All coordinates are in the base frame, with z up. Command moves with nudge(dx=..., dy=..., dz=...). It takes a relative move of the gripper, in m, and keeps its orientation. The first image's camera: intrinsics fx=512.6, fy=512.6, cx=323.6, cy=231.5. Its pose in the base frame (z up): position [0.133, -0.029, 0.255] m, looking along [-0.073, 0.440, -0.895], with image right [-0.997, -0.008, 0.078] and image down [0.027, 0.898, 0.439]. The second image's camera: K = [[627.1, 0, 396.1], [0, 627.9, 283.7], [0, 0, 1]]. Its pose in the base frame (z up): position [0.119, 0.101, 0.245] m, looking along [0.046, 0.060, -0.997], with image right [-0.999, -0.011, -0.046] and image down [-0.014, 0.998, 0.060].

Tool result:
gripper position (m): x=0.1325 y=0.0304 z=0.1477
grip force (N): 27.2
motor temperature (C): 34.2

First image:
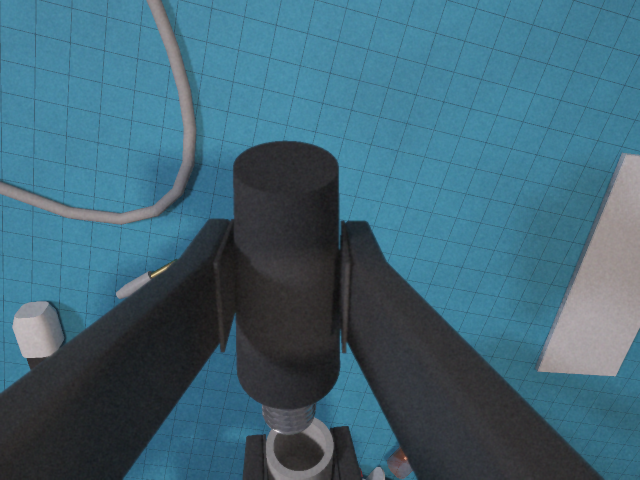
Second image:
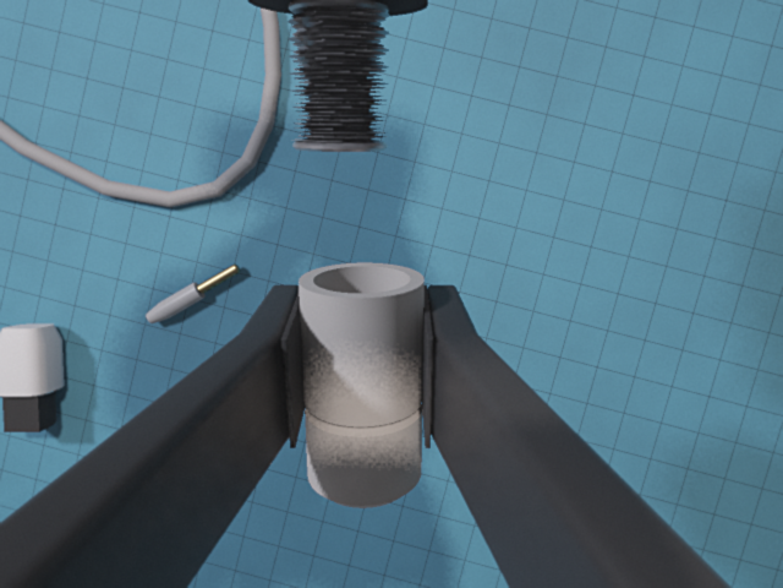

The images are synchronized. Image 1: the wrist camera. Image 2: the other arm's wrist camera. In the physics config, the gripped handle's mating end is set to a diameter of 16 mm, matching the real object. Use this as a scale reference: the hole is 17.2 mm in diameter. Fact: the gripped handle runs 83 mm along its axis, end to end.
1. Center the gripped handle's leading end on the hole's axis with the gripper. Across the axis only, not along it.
nudge(dx=-0.0030, dy=-0.0003, dz=-0.0015)

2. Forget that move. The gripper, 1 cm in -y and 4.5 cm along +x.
nudge(dx=0.0450, dy=-0.0100, dz=0.0000)

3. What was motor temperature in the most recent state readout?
34.2 C
